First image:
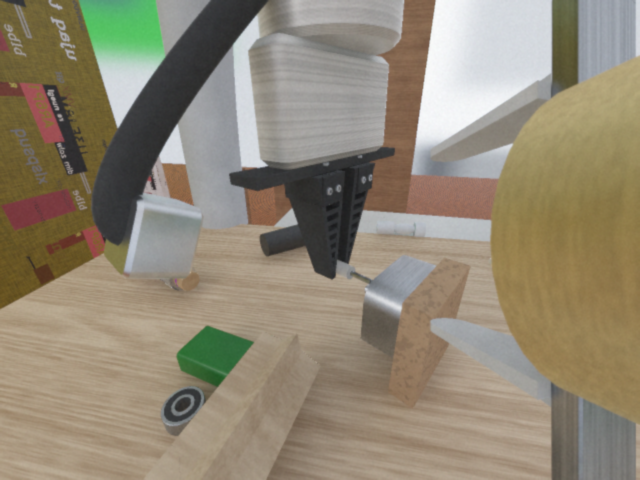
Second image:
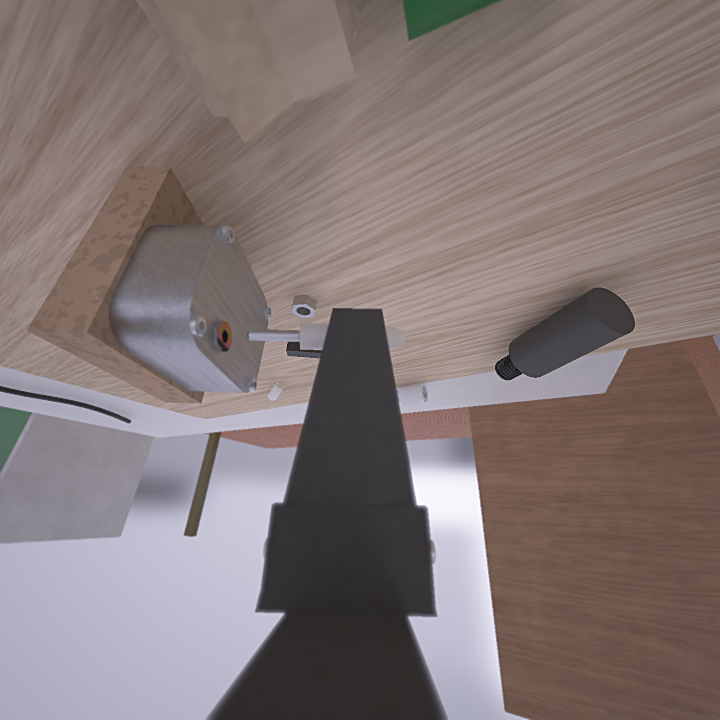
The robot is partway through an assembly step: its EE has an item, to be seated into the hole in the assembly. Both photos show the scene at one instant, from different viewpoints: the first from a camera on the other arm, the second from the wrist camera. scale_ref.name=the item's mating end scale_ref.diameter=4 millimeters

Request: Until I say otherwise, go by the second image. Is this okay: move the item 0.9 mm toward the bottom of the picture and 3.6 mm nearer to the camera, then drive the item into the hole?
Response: Not yet. Tilt the item's rear end 8 degrees nearer to the camera, pivoting on its tip. Then make that move, and slide it straight in.
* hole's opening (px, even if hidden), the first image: [378, 284]
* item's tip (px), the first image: [371, 282]
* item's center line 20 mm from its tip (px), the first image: [349, 272]
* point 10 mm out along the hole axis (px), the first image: [365, 279]
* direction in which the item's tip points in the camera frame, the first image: [0.67, 0.26, -0.69]
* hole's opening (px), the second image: [225, 336]
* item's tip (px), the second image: [248, 334]
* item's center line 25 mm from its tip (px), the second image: [320, 336]
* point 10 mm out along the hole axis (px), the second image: [254, 337]
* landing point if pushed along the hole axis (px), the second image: [229, 334]
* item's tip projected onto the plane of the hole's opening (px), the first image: [380, 286]
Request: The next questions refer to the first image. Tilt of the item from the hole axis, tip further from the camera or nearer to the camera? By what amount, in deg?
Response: 8 degrees nearer
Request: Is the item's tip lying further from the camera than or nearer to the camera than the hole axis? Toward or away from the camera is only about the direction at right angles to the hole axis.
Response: further
